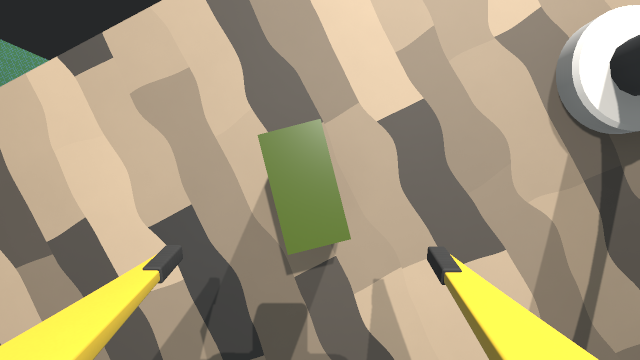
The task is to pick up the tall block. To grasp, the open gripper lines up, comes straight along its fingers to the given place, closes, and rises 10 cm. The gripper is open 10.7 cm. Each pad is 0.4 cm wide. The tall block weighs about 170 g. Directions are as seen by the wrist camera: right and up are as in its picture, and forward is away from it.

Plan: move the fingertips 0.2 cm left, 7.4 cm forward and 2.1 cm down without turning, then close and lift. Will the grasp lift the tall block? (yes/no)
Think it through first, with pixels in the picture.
Open fingertips: (225, 260) and (388, 261)
Their height above the table: 4.1 cm
Way in: clear.
Between the pads: nothing. They close 1.2 cm to the side of it.
Answer: no

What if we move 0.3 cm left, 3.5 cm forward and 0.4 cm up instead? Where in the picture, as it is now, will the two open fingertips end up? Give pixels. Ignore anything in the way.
(203, 231) and (400, 231)

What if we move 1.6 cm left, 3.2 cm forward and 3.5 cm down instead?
(176, 304) and (376, 305)

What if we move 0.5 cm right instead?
(194, 252) and (438, 253)

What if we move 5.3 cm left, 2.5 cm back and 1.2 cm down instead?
(13, 299) and (303, 301)

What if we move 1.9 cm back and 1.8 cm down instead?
(163, 308) and (442, 311)

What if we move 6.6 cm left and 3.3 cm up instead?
(33, 177) and (274, 177)

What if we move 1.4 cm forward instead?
(195, 245) and (417, 246)
